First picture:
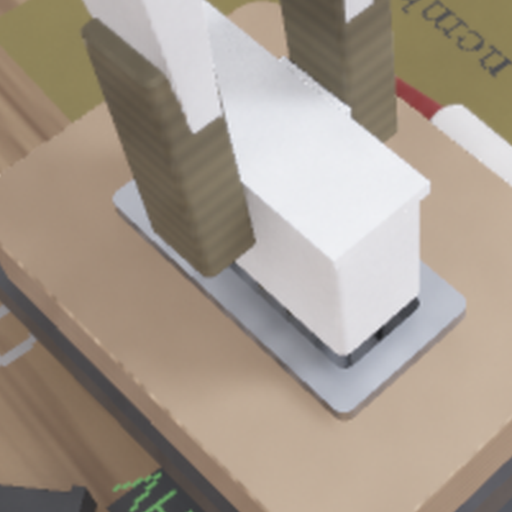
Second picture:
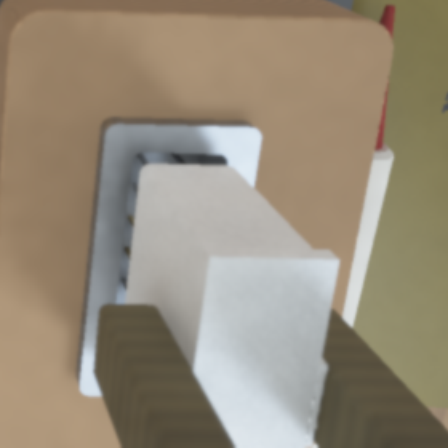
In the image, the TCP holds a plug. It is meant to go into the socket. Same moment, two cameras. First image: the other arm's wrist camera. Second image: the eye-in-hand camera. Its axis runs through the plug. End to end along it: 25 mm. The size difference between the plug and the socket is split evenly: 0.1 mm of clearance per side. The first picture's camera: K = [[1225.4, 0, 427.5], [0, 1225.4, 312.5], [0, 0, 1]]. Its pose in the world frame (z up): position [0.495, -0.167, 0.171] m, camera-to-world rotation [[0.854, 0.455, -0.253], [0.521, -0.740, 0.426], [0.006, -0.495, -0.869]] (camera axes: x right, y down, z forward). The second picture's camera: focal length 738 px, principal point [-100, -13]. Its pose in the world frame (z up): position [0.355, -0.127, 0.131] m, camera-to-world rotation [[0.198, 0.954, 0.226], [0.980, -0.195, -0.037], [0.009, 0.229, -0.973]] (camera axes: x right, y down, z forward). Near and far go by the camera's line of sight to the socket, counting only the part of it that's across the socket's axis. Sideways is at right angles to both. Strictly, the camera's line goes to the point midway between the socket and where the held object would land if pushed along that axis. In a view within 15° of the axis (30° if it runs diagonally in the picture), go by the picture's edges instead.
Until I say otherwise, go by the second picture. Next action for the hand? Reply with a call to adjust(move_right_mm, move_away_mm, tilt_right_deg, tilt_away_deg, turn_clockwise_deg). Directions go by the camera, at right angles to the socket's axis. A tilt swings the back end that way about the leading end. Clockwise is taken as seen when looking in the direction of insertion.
adjust(0.0, 0.0, 0, 0, 0)

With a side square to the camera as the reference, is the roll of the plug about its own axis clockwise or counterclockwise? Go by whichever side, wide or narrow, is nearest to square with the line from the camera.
Clockwise
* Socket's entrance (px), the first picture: [285, 249]
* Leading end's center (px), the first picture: [282, 236]
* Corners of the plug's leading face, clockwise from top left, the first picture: [149, 184], [228, 125], [422, 291], [343, 360]
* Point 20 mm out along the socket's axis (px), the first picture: [270, 161]
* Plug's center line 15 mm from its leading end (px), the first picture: [271, 170]
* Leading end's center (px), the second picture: [174, 280]
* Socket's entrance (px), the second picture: [166, 267]
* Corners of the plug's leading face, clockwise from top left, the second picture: [140, 162], [238, 165], [204, 389], [114, 387]
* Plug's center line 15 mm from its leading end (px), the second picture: [215, 349]
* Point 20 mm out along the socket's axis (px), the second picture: [221, 358]
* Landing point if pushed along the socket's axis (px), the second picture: [166, 267]
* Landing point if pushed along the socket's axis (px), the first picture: [285, 249]
